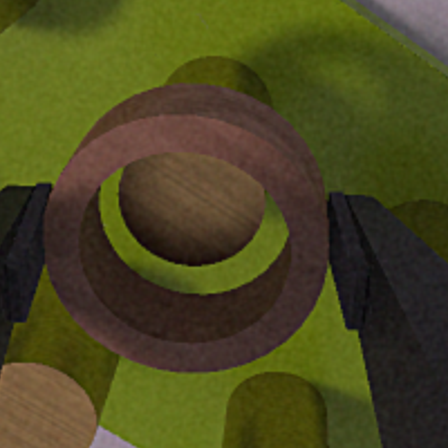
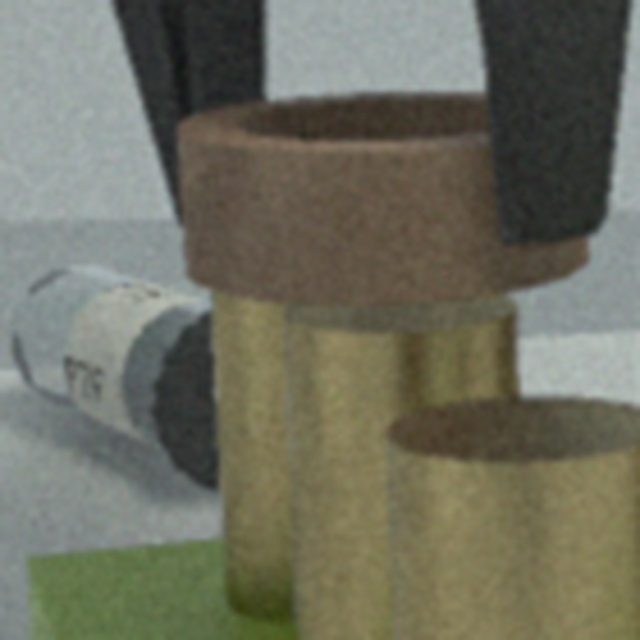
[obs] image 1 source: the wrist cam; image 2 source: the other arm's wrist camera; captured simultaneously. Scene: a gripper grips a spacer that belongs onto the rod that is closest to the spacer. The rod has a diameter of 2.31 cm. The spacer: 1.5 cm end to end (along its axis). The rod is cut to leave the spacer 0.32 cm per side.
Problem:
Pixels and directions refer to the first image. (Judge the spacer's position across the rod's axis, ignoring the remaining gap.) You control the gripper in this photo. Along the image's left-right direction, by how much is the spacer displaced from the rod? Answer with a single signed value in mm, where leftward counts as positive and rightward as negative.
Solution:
-0.9 mm
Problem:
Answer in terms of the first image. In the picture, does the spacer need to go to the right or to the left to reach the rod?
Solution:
It needs to go to the left.
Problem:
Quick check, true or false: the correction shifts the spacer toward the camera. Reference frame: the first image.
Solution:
False
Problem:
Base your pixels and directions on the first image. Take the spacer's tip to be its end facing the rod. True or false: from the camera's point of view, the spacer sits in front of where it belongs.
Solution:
True
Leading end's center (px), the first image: (195, 209)
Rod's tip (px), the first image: (191, 200)
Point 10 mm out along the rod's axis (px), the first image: (184, 227)
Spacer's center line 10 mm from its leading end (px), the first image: (187, 237)
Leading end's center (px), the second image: (388, 265)
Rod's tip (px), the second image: (400, 308)
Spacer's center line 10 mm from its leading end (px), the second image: (384, 164)
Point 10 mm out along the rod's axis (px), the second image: (396, 207)
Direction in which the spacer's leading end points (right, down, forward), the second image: [0.02, 0.99, 0.15]
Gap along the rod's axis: 4.2 mm
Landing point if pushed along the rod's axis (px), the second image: (389, 307)
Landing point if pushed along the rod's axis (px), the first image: (198, 198)
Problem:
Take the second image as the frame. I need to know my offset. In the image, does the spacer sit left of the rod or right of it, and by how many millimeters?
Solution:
Left of it, 1.0 mm
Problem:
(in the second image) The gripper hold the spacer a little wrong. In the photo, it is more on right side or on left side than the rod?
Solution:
Left side
